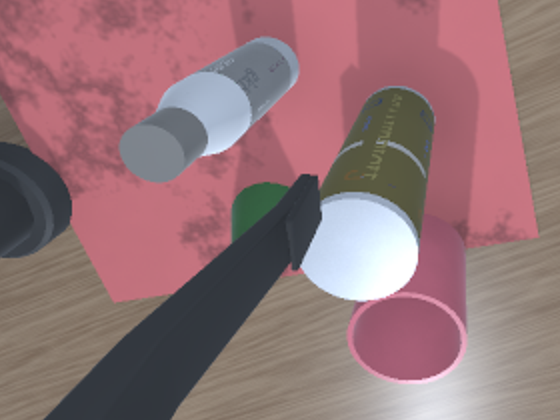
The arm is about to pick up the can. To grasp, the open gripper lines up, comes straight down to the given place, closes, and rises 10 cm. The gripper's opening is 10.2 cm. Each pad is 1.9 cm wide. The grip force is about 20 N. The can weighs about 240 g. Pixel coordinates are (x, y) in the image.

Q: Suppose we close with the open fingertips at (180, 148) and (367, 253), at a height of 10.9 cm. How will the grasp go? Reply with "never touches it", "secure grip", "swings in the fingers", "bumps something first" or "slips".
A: bumps something first
